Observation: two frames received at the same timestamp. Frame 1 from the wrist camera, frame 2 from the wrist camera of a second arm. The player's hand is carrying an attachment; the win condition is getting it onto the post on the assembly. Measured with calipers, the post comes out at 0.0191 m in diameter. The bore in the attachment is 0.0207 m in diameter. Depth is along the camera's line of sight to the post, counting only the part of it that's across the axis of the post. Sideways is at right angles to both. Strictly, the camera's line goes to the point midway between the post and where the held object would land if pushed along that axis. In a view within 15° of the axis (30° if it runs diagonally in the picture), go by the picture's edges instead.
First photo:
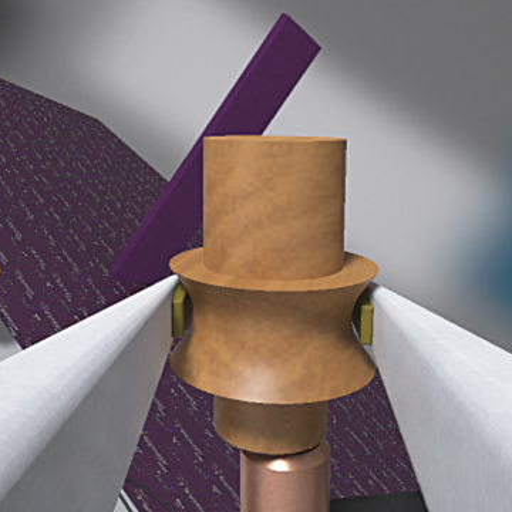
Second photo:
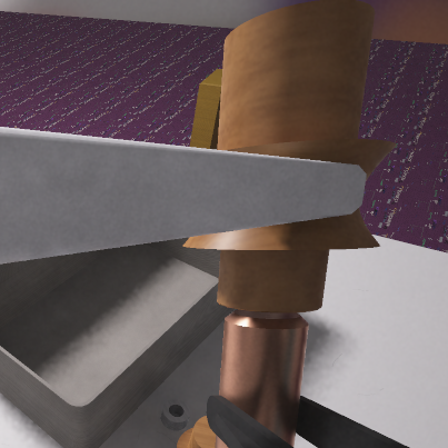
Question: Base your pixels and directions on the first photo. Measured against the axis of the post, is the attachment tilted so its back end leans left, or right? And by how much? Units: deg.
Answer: right, 1°
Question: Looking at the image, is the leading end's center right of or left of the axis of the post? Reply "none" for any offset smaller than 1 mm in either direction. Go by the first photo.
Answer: left
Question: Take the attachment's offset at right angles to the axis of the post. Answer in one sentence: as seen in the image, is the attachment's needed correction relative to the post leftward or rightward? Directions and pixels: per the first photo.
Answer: Its needed correction is rightward.
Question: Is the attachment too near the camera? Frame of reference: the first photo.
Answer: No
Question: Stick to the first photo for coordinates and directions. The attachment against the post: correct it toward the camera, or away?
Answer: toward the camera
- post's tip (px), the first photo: (285,437)
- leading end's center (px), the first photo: (270,425)
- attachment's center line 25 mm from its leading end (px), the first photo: (271,312)
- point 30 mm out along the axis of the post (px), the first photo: (285,299)
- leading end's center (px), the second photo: (266,304)
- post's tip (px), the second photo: (265,313)
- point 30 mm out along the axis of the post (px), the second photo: (277,188)
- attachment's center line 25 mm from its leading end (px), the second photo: (277,203)
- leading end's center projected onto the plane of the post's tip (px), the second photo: (266,310)
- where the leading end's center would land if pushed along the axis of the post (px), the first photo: (270,433)
